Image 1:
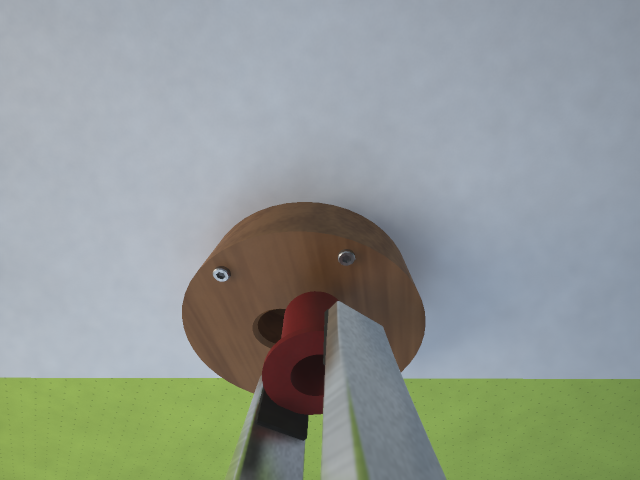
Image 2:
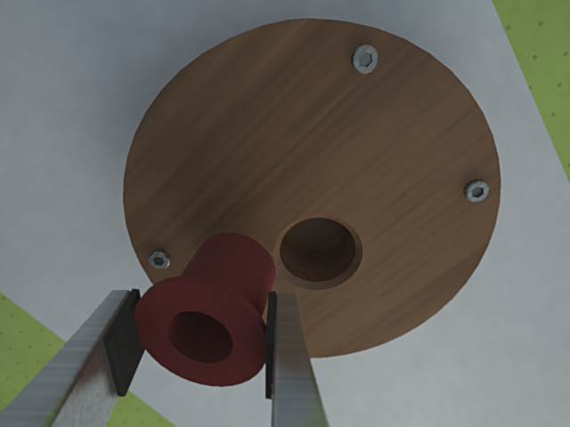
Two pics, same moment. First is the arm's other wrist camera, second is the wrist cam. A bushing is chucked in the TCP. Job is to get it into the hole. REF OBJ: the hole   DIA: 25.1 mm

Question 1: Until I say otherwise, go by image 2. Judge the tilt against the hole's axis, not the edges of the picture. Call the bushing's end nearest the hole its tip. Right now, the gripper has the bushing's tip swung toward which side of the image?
Right
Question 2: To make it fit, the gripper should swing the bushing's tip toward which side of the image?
Left
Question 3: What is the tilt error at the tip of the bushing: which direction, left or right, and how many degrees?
Right, 11°
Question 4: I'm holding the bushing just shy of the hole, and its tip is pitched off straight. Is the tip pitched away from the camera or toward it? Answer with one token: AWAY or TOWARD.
TOWARD
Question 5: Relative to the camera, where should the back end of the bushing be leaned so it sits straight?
Toward the camera
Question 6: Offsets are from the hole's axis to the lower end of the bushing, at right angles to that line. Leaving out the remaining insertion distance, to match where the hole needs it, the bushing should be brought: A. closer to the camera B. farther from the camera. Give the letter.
B
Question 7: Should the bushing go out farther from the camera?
Yes
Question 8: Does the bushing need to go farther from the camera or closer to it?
Farther from the camera, by 0.9 mm.
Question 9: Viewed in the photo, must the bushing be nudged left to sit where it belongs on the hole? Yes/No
No
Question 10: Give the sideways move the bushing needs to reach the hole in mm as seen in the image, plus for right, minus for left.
+25.6 mm
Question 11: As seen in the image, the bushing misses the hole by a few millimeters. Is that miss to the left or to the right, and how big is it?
To the left, 25.6 mm
